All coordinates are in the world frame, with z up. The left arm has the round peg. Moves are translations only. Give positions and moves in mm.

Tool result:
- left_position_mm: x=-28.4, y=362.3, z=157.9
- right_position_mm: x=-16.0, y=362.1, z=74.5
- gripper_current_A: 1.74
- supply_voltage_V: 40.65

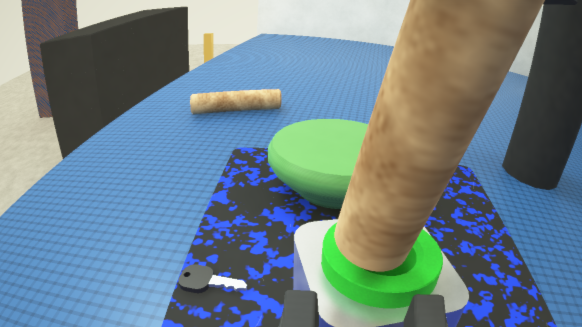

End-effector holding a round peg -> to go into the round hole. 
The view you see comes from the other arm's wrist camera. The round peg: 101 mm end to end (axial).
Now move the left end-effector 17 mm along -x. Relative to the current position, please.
x=-17.0, y=0.0, z=0.0
